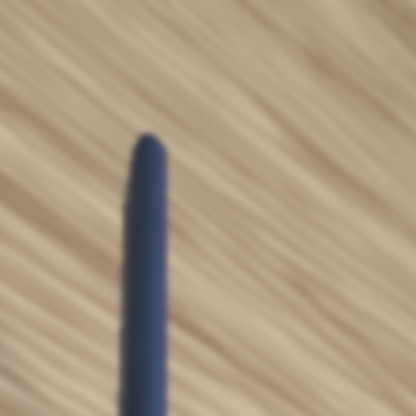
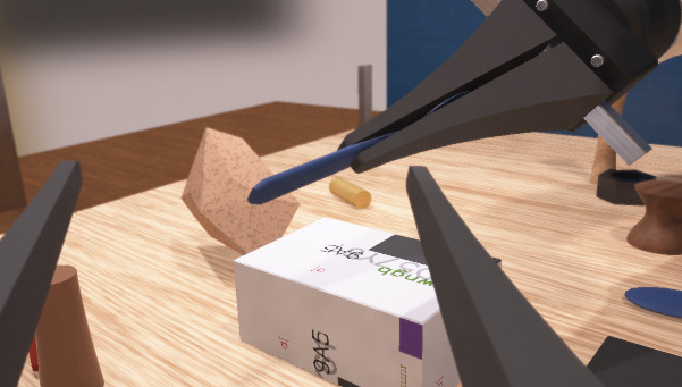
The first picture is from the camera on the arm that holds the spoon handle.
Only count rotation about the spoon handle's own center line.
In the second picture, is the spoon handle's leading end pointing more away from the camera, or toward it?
Toward
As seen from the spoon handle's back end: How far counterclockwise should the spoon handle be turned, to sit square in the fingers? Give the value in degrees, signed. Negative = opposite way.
7.3
